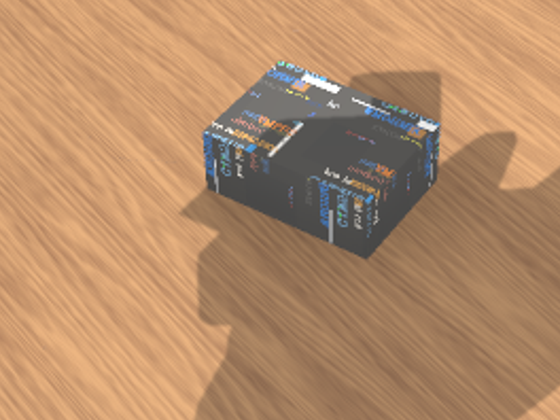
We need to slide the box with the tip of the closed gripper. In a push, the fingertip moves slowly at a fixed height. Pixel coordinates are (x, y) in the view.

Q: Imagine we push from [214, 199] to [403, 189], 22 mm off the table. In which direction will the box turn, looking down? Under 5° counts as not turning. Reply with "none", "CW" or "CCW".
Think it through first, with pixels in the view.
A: In the view, it goes mostly right.
The center of mass is at [322, 156]. Projected to the push's height, it's at [322, 147].
The push's line passes below the center of mass.
Pushing right, below the center of mass, turns it counterclockwise.
Answer: CCW
